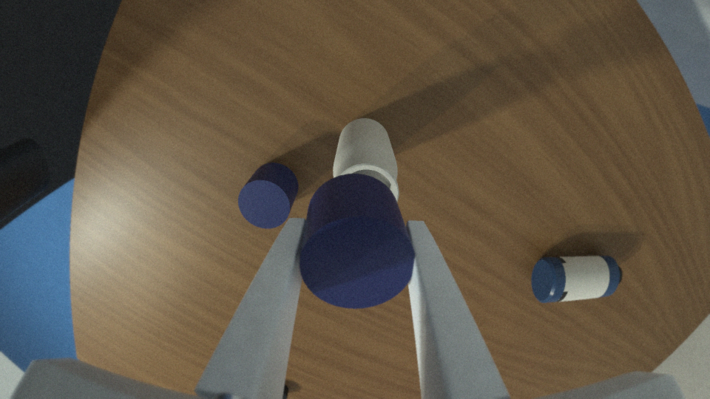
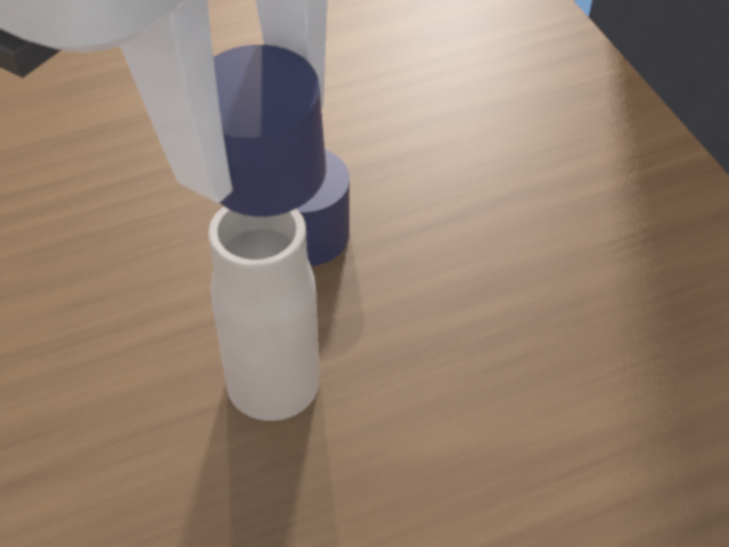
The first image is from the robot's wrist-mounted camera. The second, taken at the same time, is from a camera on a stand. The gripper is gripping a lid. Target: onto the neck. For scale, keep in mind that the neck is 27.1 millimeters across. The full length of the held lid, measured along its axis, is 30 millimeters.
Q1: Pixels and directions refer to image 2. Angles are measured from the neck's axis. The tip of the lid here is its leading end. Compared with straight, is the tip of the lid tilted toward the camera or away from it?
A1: The tip is tilted 3° away from the camera.
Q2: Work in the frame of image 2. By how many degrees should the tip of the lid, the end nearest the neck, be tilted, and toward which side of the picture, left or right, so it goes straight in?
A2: 2° to the left
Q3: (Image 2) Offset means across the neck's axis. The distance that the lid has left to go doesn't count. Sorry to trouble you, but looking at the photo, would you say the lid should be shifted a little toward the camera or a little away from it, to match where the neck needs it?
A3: toward
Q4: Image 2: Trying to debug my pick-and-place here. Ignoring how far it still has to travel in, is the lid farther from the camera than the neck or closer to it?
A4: Farther
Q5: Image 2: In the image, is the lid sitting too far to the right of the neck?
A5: Yes
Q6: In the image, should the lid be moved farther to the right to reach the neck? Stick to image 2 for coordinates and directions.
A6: No
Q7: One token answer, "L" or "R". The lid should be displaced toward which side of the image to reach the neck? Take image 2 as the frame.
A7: L
